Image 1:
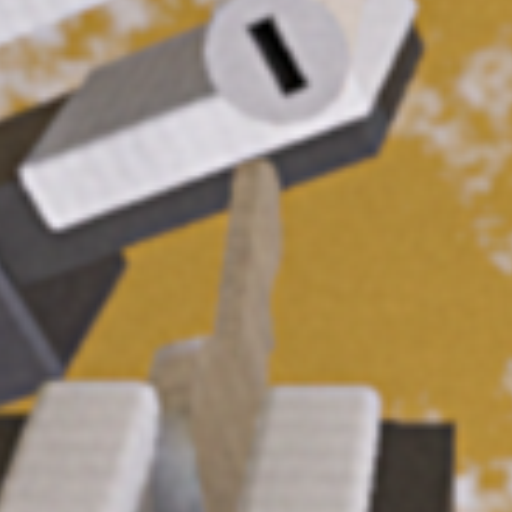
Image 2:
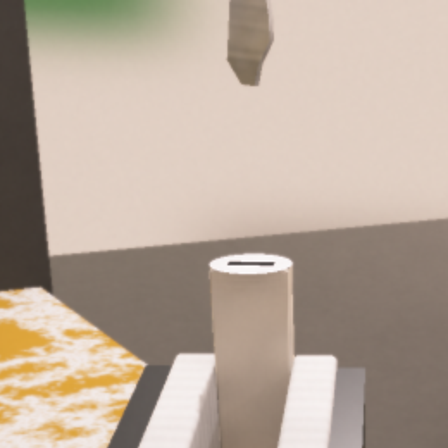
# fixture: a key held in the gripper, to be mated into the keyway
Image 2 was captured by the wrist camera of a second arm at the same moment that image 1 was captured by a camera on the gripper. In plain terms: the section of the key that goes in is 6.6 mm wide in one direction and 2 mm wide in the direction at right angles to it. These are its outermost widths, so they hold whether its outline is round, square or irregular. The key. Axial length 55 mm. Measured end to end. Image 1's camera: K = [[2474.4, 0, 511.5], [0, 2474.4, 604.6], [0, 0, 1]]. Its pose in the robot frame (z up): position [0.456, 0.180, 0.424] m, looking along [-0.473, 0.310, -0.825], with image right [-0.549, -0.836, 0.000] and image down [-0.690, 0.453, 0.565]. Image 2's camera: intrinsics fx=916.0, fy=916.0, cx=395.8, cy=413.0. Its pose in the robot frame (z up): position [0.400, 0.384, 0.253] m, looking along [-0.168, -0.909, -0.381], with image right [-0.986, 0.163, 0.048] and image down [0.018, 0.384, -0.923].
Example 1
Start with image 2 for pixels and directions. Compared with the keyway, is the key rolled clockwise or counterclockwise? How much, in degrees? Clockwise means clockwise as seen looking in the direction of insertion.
clockwise, 12°

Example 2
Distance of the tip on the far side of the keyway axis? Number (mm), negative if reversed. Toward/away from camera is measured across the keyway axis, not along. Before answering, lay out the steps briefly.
Image 2: tip at [250, 85], keyway at [251, 263]
Image 1: tip at [264, 179], keyway at [278, 56]
Let g be the gap along the axis, d the offset away from image 2's camera, and s the offset to the right in image 2
s ≈ 1.0 mm
In image 2 it looks 25.6 mm out along the axis: 0.97 g + 0.24 d = 25.6
In image 1 it looks 9.3 mm out along the axis: 0.37 g - 0.72 d + 0.59 s = 9.3
Solving: g = 26.1 mm, d = 1.3 mm
So: +1.3

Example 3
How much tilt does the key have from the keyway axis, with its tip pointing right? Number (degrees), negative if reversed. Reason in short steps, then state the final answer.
Tip at [250, 85]
10 mm back along its center line: [254, 10]
If it were straight, that would be at [246, 9]
The difference has a component of 7.4 px right
At about 7.18 px/mm, that's 7.4 / 7.18 = 1.0 mm
Its rear end leans asin(1.0 / 10) = 6° that way, so its tip points left
So: -6

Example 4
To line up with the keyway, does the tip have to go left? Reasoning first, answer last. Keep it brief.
Tip at [250, 85], keyway at [251, 263]
Gap along the axis ≈ 26.0 mm
Pushed straight in, it lands at [257, 262]
Its miss has a component of 6.6 px right
Scale that way ≈ 6.5 px/mm
Offset = 6.6 / 6.5 = 1.0 mm
So: yes
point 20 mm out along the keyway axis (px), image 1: [253, 145]
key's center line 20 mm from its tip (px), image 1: [248, 314]
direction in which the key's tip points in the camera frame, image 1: [-0.02, -0.62, 0.78]
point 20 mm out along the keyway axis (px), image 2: [245, 129]
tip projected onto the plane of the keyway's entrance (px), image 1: [295, 59]
